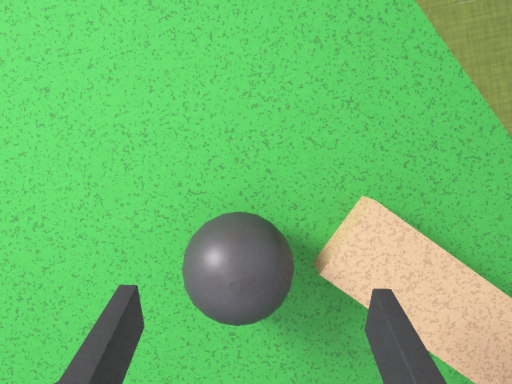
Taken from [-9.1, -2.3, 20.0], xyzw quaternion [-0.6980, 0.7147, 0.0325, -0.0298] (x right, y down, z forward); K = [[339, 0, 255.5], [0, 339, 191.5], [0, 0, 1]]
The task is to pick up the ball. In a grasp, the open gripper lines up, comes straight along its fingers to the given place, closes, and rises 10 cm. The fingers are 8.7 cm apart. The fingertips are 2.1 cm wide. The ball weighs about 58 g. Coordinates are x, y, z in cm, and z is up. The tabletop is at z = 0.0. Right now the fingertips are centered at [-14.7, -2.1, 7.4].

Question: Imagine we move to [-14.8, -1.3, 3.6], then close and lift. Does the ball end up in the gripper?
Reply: Yes.
